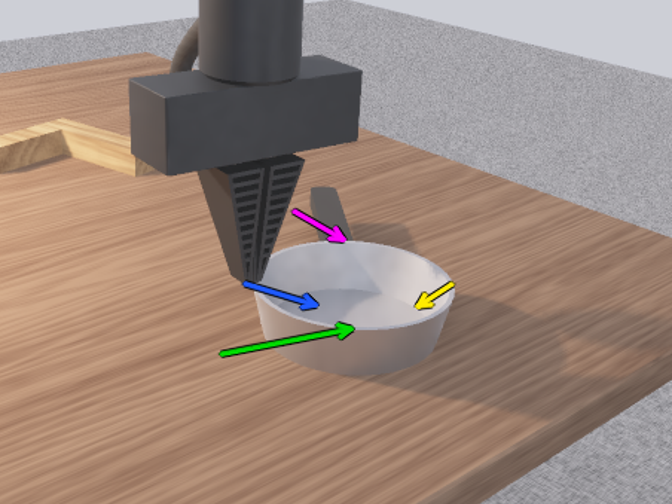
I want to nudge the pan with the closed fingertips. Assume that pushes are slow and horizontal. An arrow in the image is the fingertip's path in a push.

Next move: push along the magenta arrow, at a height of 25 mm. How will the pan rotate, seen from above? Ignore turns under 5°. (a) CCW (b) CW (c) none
b
